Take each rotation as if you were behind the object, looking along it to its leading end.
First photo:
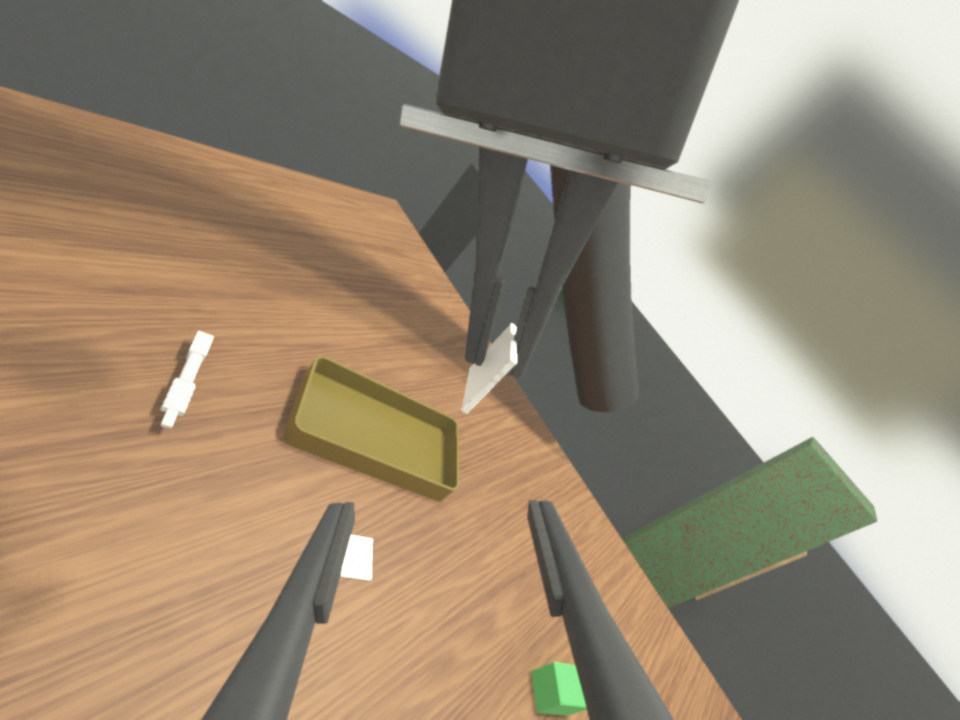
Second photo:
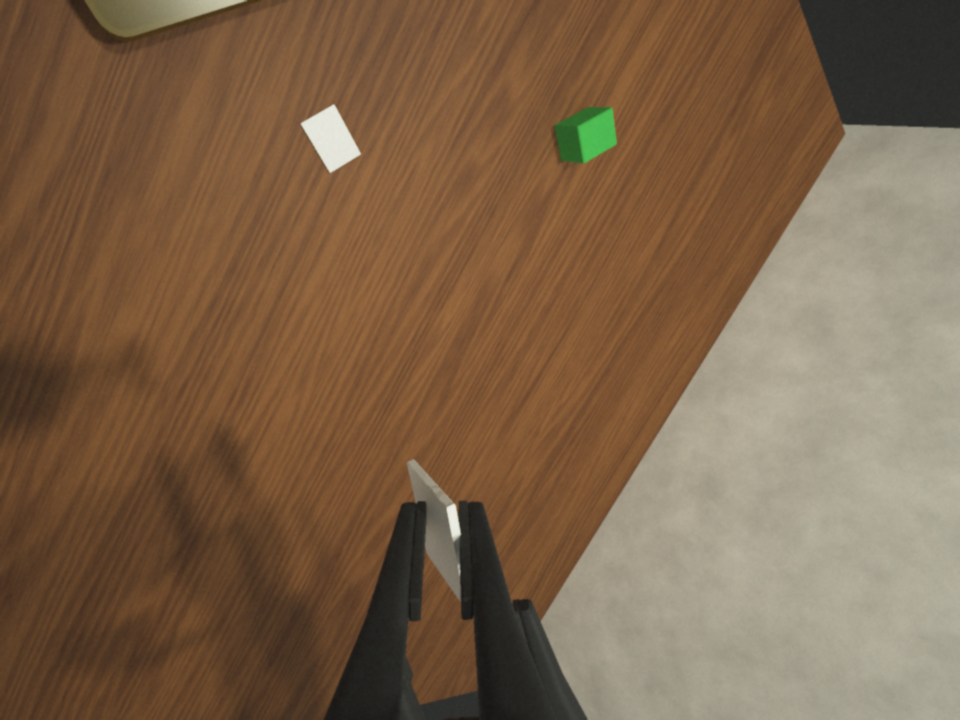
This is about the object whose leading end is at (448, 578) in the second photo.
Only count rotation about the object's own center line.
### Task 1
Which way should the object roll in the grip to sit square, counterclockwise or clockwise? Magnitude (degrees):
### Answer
Clockwise, 26.9°
